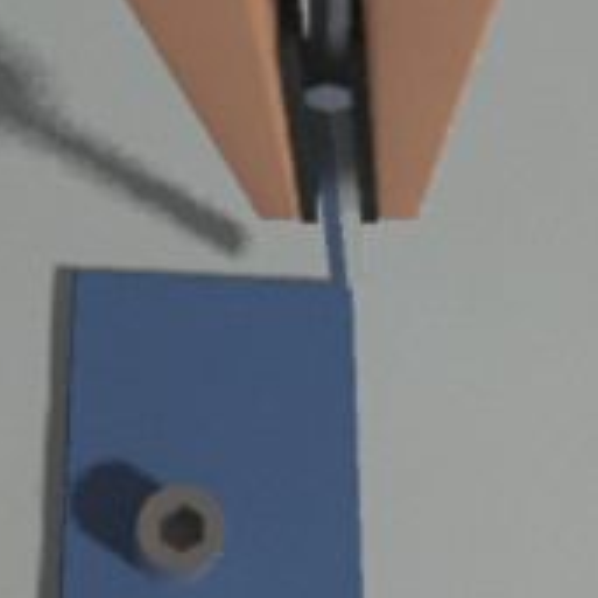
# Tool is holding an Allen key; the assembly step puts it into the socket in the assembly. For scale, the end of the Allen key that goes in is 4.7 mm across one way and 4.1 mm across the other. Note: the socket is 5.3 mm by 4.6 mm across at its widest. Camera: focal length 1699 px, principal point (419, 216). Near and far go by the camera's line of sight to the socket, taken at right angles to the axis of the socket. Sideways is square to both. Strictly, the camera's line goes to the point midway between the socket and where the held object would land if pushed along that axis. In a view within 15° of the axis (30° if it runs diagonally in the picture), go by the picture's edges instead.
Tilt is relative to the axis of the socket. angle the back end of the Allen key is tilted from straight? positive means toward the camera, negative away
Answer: +6°
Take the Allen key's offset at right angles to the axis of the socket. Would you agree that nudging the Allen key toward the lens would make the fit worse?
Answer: No
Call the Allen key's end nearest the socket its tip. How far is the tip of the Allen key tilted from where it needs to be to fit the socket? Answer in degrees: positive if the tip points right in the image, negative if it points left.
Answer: +12°
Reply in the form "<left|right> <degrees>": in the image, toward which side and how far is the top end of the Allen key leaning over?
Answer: left 12
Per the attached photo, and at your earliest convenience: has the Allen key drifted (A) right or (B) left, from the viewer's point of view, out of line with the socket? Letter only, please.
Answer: A
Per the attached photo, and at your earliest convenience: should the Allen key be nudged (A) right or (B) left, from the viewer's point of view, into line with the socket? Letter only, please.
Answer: B
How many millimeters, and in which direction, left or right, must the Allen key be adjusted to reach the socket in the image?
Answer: 4.6 mm, left
